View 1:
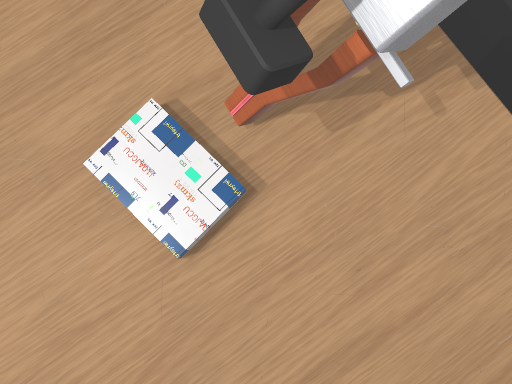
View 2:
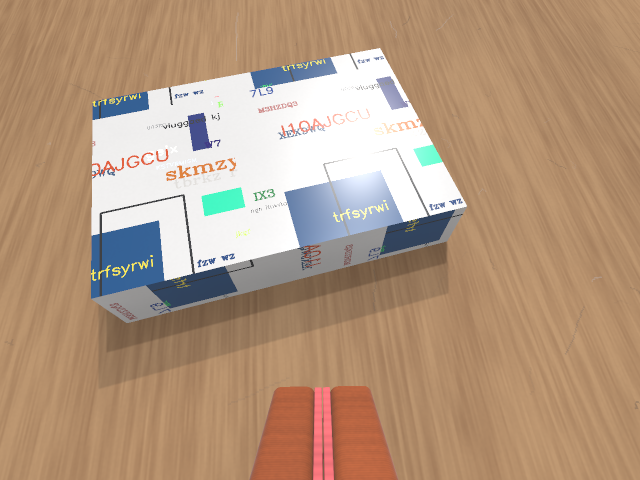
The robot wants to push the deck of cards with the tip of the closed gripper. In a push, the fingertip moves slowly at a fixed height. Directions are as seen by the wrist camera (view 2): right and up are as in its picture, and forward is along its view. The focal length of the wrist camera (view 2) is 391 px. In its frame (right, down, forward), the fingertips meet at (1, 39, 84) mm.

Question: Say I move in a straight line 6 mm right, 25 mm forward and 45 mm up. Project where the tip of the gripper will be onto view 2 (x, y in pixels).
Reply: (343, 218)

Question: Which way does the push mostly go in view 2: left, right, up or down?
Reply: up

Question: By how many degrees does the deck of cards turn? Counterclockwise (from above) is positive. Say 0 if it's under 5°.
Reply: 14
